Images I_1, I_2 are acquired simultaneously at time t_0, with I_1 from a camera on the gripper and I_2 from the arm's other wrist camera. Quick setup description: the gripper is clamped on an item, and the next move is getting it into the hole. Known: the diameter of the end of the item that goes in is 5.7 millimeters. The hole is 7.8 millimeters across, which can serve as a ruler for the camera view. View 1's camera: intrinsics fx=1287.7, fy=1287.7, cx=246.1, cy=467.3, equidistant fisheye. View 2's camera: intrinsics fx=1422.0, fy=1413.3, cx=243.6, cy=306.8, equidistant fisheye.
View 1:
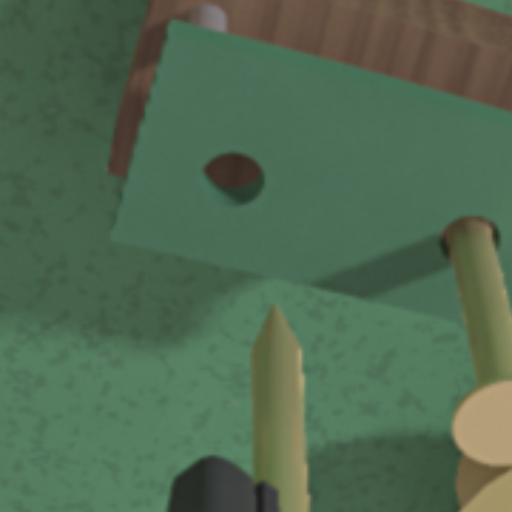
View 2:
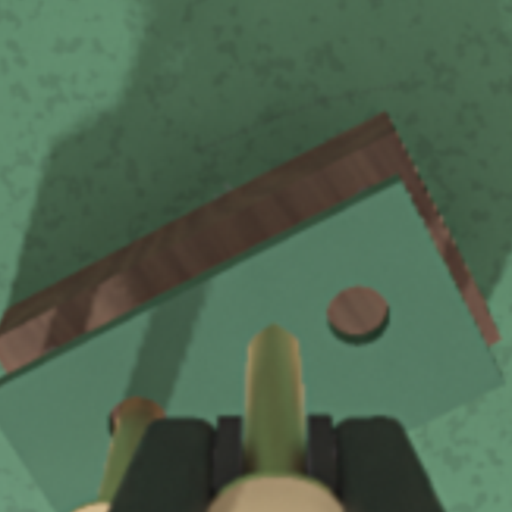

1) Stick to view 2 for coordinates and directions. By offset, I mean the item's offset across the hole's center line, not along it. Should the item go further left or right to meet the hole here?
right

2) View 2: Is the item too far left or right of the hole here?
left

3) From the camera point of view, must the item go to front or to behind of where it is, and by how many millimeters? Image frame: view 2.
To behind, 4 mm

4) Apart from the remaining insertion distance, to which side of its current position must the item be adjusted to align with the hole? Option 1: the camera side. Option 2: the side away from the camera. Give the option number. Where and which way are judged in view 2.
2

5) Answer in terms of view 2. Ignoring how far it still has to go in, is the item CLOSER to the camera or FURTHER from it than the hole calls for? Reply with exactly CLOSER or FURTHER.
CLOSER
